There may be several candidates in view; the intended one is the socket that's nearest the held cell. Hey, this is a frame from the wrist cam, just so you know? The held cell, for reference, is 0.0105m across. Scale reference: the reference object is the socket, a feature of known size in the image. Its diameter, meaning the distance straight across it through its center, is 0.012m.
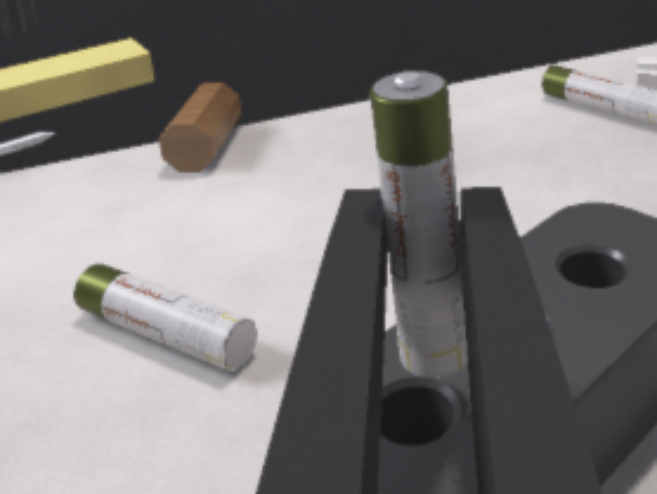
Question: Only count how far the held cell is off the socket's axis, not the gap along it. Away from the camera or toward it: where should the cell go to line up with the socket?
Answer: Toward it
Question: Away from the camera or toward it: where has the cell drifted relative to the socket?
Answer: Away from it
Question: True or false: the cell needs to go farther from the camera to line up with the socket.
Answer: False
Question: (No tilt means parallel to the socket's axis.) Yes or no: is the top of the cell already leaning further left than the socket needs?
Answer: yes
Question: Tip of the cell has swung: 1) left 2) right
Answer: 2
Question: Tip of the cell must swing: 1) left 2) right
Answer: 1
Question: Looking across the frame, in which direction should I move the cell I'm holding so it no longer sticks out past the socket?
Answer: To the left.
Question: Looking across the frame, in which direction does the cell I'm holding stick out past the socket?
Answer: To the right.
